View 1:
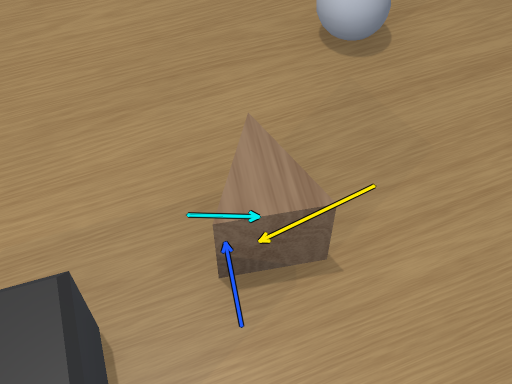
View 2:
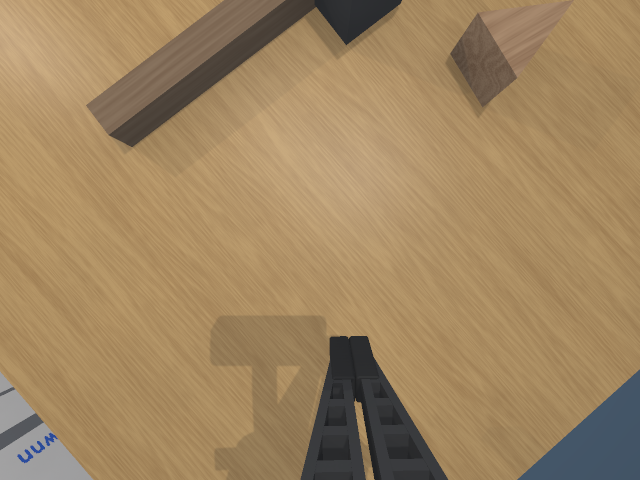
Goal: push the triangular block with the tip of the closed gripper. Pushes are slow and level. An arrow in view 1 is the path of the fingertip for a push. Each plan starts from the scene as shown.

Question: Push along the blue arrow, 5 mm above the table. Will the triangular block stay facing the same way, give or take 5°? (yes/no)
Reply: no

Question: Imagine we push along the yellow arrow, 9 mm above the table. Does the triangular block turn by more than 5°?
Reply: Yes
